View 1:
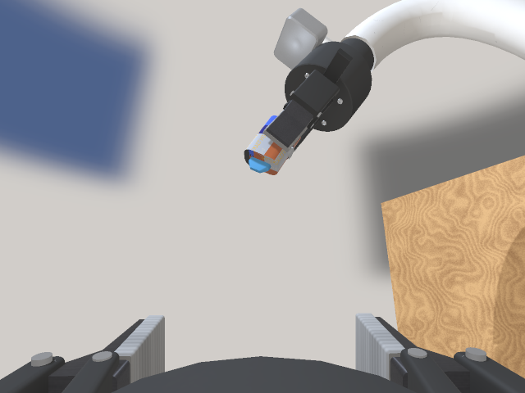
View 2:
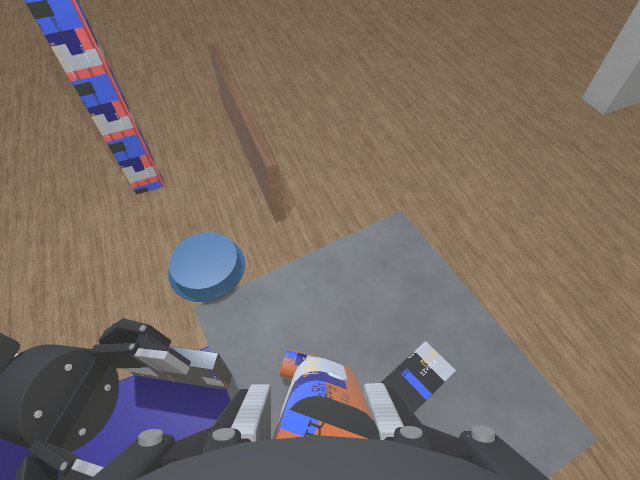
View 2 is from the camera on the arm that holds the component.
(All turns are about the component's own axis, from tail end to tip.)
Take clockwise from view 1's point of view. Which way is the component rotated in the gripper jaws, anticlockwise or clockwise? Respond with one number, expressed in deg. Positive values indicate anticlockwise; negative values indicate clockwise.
20.1
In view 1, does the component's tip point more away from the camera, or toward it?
toward
